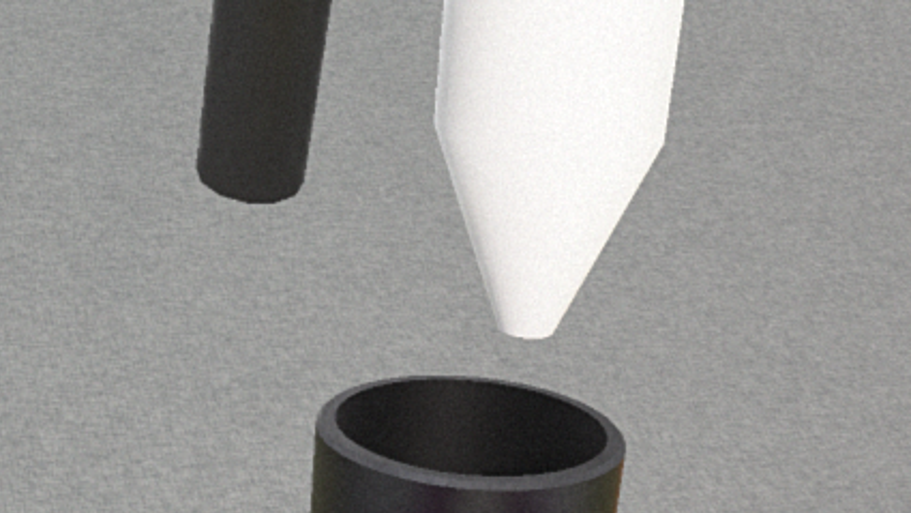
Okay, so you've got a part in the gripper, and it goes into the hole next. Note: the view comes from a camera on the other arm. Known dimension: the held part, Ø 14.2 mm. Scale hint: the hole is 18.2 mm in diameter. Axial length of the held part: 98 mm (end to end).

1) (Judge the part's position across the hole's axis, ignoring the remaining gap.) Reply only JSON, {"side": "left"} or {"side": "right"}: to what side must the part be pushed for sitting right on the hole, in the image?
{"side": "left"}
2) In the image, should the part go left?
Yes
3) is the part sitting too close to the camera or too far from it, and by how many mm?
too far from the camera, 1.3 mm
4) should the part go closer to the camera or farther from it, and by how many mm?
closer to the camera, 1.3 mm
